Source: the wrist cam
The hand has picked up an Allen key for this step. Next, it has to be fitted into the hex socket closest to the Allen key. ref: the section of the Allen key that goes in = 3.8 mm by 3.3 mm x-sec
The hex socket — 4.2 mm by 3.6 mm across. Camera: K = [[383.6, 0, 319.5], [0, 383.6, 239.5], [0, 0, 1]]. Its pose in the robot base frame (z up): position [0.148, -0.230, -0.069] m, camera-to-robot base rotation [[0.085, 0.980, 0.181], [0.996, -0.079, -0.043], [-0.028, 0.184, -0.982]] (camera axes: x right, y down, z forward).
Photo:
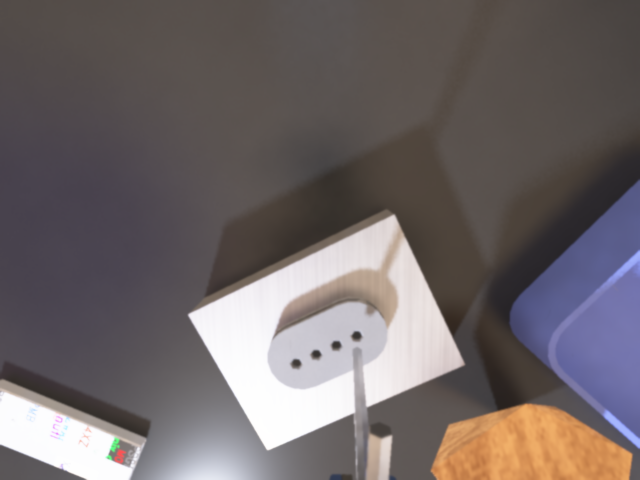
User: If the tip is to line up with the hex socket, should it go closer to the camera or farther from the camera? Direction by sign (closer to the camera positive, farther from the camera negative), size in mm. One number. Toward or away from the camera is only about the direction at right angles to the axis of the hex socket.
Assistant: 2.4
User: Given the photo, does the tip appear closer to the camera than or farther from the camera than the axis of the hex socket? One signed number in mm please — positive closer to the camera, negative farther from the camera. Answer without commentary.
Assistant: -2.4
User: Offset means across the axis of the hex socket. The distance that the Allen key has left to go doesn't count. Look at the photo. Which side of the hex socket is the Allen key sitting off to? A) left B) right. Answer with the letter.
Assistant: A
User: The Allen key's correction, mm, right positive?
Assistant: 0.9 mm
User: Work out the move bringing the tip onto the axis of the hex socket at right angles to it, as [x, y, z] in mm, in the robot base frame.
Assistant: [-2.5, 0.7, 0.0]
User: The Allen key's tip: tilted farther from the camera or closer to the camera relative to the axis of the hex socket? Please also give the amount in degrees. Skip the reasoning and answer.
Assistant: Closer, 0.7 deg
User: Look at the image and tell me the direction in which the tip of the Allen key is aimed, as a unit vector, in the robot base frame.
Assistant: [-0.01, 0.04, -1.00]
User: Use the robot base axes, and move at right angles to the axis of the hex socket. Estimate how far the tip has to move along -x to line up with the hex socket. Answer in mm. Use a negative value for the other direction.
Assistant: 2.5
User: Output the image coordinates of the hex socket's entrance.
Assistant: (357,336)
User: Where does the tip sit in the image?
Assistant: (356,351)
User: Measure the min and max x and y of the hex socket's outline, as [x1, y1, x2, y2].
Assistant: [351, 331, 362, 340]
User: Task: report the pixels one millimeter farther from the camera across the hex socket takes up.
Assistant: 2.6
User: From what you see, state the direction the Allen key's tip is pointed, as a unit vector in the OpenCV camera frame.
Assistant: [0.06, -0.20, 0.98]
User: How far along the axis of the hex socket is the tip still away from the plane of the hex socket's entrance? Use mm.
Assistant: 6.8 mm
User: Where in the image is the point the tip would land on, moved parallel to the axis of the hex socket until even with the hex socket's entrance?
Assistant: (355,342)
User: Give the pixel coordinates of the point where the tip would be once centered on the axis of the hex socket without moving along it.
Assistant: (358,344)
